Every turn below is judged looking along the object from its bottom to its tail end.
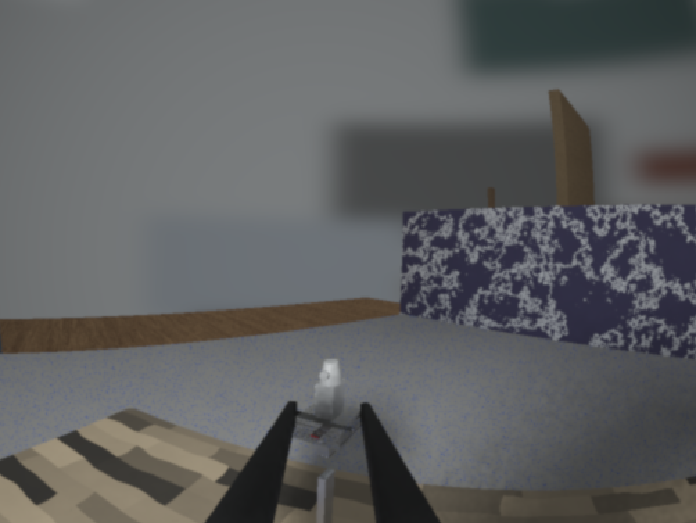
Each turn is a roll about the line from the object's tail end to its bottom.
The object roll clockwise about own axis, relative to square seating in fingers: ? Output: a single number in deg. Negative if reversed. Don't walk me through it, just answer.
-26.7
